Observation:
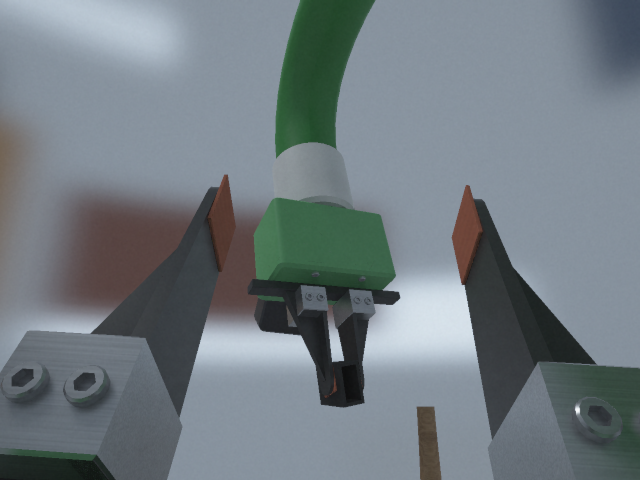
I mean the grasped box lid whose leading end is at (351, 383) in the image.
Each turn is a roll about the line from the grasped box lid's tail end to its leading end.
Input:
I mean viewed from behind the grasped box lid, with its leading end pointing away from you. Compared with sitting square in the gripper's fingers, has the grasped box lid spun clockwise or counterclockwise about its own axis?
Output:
clockwise

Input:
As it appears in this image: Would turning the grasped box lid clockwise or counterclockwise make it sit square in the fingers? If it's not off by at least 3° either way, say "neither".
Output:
clockwise

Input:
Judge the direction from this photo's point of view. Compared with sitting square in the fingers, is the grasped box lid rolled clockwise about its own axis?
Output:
no
